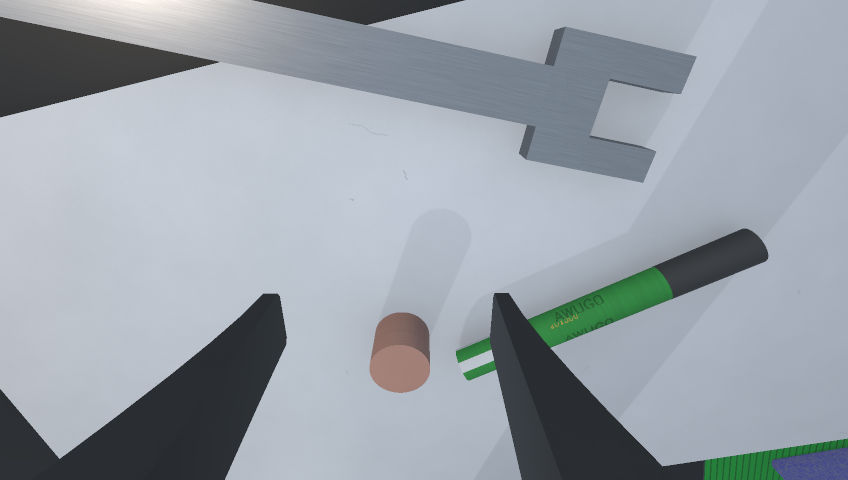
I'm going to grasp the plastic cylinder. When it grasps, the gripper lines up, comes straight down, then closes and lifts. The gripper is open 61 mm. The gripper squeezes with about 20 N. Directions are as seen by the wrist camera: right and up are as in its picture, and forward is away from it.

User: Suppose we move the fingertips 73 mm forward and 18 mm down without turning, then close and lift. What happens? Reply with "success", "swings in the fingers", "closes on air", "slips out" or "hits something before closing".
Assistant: success
